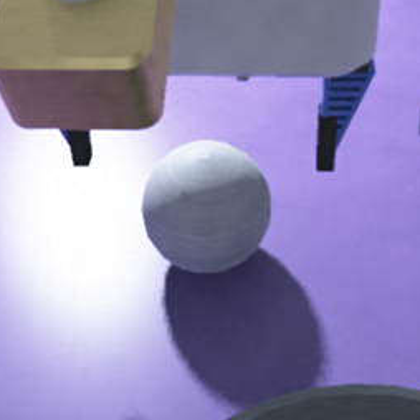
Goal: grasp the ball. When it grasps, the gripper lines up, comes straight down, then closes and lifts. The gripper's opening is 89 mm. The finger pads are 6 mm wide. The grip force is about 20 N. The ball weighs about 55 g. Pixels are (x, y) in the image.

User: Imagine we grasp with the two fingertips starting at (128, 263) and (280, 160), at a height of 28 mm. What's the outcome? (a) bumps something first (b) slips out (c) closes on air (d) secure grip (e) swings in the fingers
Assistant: d
